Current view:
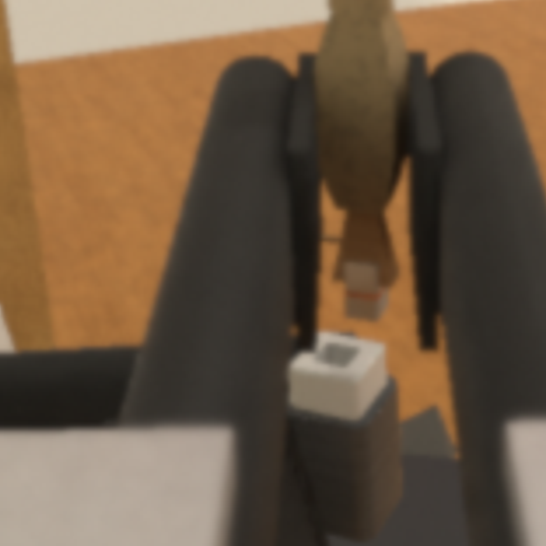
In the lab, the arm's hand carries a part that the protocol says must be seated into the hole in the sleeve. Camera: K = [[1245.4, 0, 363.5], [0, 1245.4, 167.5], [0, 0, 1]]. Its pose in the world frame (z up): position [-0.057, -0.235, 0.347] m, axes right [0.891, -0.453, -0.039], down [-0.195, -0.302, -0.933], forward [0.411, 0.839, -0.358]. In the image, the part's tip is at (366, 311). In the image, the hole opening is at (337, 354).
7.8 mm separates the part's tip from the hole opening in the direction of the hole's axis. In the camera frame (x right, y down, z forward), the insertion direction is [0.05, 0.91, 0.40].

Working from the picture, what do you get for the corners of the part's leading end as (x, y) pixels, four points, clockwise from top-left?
(355, 300), (388, 305), (378, 323), (344, 318)
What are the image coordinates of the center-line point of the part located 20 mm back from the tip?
(363, 164)
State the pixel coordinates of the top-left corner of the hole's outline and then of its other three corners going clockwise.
(328, 341), (362, 348), (346, 368), (310, 360)
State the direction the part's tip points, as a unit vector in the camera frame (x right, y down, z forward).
[0.02, 0.91, 0.41]
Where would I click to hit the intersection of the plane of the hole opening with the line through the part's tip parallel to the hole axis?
(369, 365)
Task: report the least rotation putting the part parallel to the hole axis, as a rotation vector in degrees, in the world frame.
[-1, -1, 0]
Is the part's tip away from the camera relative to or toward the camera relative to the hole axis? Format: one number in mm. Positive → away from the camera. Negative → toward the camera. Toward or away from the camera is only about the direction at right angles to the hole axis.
-3.0
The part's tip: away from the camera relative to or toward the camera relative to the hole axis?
toward
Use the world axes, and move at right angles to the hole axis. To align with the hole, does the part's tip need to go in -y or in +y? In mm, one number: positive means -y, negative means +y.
-4.4
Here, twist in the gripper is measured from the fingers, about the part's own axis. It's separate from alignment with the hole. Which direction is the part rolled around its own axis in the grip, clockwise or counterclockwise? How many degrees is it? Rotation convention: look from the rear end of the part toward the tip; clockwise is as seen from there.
Hard to tell from this view: somewhere between 43° clockwise and 2° counterclockwise. A closer look or another angle would help.
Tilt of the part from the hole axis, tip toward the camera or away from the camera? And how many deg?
1° away
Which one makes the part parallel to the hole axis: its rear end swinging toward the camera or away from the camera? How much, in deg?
1° away
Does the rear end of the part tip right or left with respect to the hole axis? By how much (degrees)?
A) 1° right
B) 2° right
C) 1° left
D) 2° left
B
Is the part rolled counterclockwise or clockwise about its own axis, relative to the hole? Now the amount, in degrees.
Can't tell exactly from this view: somewhere between 23° clockwise and 22° counterclockwise. I'd look again from closer, or from another side.
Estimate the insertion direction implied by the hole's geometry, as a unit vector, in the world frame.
[0.03, 0.04, -1.00]
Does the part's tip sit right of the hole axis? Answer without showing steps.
yes
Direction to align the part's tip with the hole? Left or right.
left
